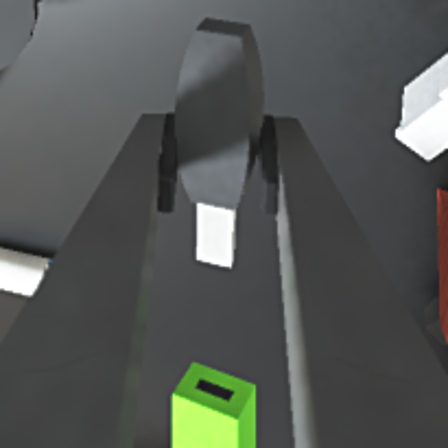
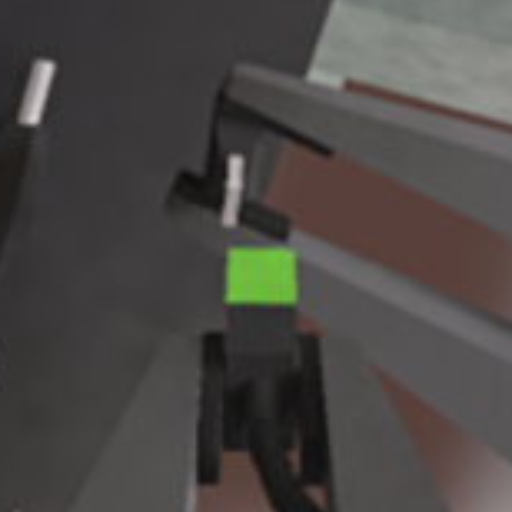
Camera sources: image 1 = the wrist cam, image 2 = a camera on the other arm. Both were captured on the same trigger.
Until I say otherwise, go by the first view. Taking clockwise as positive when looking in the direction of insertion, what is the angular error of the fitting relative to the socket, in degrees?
-7.8°
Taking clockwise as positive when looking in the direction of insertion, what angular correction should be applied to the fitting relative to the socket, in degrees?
7.8°
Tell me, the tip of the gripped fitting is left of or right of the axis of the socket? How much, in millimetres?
right, 0.2 mm
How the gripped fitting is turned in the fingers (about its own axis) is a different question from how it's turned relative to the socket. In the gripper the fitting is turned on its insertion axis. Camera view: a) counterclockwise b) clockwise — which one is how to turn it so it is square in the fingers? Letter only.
a
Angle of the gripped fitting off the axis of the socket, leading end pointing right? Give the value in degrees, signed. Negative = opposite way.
-1.5
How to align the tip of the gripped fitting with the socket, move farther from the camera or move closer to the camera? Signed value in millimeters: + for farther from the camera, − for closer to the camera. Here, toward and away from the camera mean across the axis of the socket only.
-4.5
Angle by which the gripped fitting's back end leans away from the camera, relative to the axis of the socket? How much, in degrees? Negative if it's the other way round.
-0.9
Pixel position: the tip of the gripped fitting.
[215, 260]
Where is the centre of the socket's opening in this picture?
[214, 389]
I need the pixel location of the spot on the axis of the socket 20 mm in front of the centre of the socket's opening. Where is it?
[214, 290]
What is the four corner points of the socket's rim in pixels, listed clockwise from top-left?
[200, 378], [234, 391], [229, 401], [194, 388]
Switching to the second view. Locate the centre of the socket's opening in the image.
[260, 294]
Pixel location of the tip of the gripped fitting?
[231, 206]
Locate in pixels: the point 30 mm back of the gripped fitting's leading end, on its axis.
[235, 135]
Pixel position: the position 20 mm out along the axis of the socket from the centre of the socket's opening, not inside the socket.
[260, 226]
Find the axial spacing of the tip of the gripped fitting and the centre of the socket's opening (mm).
22.3 mm
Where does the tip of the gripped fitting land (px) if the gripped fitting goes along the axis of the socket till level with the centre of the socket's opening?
[227, 280]
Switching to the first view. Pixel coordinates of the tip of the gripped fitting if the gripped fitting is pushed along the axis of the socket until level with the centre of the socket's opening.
[215, 369]
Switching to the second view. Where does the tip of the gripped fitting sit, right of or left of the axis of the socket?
left
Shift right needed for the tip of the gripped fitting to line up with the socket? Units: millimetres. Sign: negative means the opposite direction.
4.2
